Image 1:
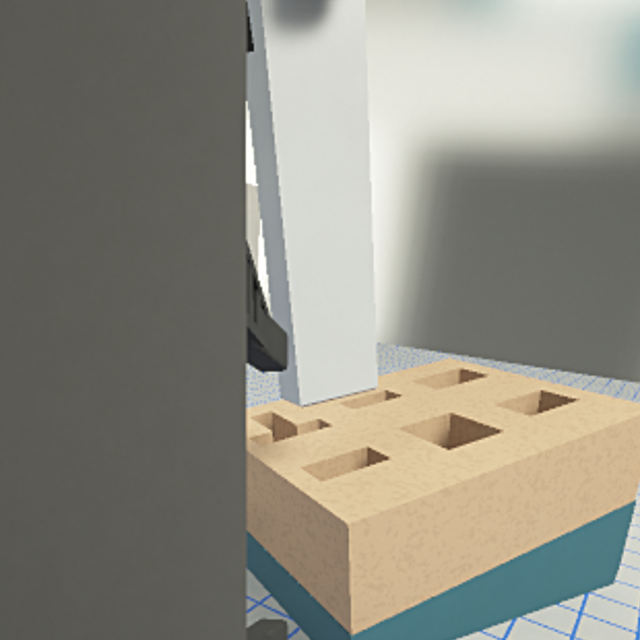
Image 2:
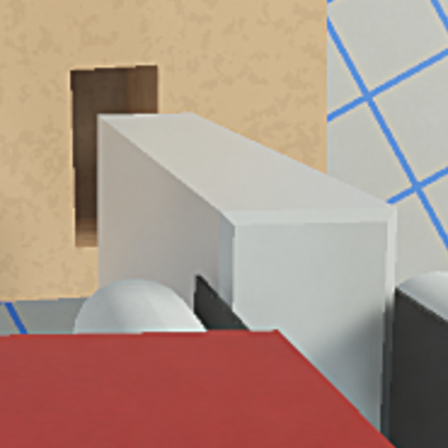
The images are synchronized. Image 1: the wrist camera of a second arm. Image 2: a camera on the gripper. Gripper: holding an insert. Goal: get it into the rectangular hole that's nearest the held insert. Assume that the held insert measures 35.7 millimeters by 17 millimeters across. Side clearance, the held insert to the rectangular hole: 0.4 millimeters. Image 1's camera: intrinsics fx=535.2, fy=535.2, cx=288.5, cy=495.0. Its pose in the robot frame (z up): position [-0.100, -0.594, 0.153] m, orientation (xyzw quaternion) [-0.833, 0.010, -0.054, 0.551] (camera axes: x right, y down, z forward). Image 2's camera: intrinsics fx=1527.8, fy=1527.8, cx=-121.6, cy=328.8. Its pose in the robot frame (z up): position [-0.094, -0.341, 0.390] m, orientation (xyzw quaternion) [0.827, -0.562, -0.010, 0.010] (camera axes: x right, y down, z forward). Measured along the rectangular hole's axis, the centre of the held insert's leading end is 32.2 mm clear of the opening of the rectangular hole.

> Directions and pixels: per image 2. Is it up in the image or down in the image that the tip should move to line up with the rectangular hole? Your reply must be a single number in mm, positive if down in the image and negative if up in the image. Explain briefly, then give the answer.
Tip at x=143, y=211, rectangular hole at x=116, y=157
Gap along the axis ≈ 32.2 mm
Pushed straight in, it lands at x=116, y=190
Its miss has a component of 33.2 px down in the image
Scale that way ≈ 4.89 px/mm
Offset = 33.2 / 4.89 = 6.8 mm
Answer: -6.8
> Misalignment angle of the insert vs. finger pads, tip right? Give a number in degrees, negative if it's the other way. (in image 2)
0
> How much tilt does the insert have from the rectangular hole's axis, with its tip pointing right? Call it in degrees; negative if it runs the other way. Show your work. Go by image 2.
Tip at x=143, y=211
50 mm back along its center line: x=183, y=254
If it were straight, that would be at x=201, y=253
The difference has a component of 17.8 px left
At about 6.55 px/mm, that's 17.8 / 6.55 = 2.7 mm
Its back end leans asin(2.7 / 50) = 3° that way, so its tip points right
Answer: 3
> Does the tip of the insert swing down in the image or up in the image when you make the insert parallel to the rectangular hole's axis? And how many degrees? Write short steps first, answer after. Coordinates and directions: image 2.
Tip at x=143, y=211
50 mm back along its center line: x=183, y=254
If it were straight, that would be at x=201, y=253
The difference has a component of 0.9 px down in the image
At about 6.49 px/mm, that's 0.9 / 6.49 = 0.1 mm
Its back end leans asin(0.1 / 50) = 0° that way
Answer: 0°
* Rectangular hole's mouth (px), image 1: x=345, y=463
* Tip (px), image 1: x=329, y=395
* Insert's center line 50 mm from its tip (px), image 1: x=319, y=261
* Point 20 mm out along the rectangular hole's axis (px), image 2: x=132, y=167
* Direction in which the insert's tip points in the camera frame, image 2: [0.05, -0.21, 0.98]
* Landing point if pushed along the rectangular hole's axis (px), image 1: x=332, y=467
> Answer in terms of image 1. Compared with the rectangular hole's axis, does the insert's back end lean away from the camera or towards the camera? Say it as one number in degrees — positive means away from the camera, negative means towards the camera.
3
